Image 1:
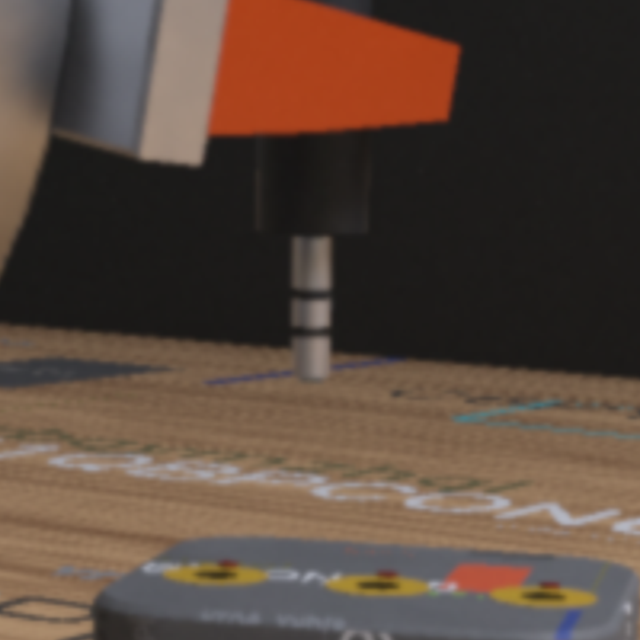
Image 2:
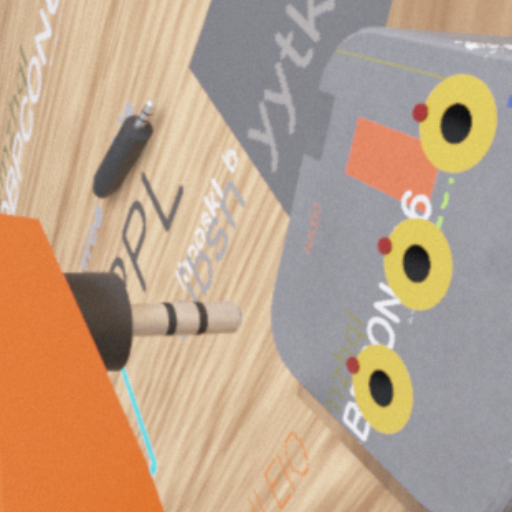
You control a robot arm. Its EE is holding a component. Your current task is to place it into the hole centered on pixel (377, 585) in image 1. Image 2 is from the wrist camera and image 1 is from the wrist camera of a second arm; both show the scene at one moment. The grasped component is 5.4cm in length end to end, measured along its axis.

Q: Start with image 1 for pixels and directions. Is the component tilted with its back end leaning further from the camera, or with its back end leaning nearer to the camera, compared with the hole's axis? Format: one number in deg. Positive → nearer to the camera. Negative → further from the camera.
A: 1.2
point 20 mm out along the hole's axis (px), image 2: (244, 261)
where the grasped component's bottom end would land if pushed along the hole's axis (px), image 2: (387, 316)
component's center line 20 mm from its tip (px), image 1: (312, 165)
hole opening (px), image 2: (416, 263)
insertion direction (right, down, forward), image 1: [-0.04, 1.00, 0.09]
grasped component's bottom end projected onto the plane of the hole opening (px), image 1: (304, 577)
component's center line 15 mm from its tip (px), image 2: (104, 321)
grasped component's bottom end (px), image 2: (236, 316)
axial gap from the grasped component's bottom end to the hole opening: 18.5 mm
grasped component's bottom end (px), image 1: (310, 381)
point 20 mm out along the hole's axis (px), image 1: (385, 370)
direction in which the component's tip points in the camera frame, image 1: [-0.01, 0.99, 0.11]

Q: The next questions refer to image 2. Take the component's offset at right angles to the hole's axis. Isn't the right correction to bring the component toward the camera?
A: Yes

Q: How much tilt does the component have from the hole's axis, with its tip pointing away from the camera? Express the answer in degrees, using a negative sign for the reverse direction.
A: 0.8
